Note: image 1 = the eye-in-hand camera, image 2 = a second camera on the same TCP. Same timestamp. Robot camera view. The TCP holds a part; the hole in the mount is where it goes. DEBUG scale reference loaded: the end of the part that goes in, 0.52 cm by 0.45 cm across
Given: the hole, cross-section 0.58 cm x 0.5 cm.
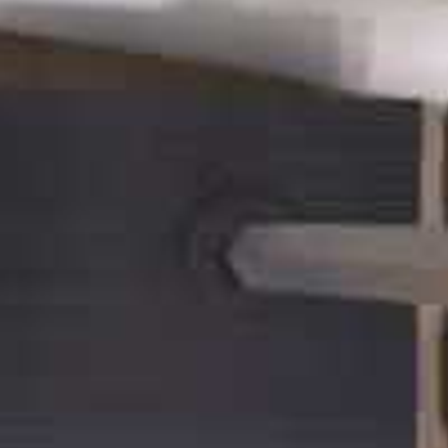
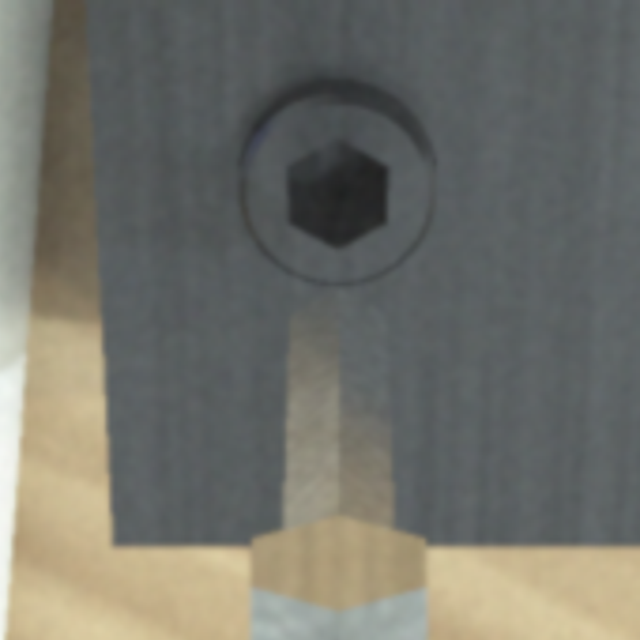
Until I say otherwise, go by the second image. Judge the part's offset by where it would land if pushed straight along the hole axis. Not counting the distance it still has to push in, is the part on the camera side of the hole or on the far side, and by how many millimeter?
On the far side, 2.3 mm.
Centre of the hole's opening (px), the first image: (250, 253)
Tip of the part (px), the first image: (261, 255)
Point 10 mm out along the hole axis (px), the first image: (285, 255)
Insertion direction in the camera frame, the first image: [-0.31, -0.01, 0.95]
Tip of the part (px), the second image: (338, 338)
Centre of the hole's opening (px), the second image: (337, 194)
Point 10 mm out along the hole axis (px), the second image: (337, 275)
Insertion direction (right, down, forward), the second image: [0.00, -0.61, 0.79]
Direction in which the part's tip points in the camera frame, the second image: [0.00, -0.61, 0.79]
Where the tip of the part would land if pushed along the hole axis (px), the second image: (338, 240)
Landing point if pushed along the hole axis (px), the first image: (221, 253)
